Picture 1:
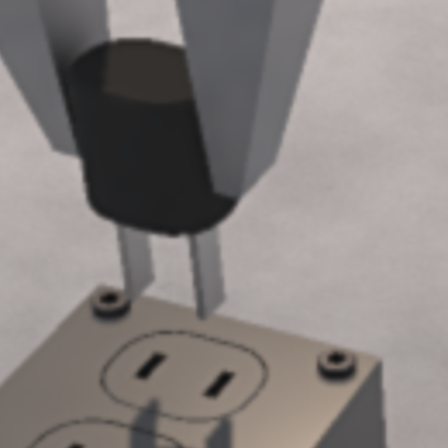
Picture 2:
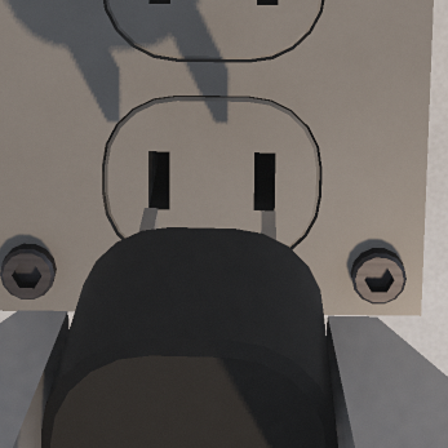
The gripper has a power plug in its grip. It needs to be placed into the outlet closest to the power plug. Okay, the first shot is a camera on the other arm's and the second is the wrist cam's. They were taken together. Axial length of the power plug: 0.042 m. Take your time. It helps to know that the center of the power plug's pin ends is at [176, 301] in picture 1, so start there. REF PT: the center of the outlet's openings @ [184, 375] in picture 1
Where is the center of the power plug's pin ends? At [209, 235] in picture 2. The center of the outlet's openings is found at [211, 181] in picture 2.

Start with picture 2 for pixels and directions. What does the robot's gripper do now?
Shift the power plug 0.9 mm towards the camera. Then push it straight in.
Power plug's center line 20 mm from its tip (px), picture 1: [163, 196]
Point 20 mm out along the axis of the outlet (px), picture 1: [170, 276]
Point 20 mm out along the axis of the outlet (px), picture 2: [207, 247]
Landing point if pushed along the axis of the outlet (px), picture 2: [212, 188]
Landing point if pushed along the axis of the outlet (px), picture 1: [186, 372]

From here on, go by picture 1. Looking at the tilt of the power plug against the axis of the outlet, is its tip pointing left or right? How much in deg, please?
1 degree left

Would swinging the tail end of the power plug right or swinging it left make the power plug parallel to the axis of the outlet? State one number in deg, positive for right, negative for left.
-1
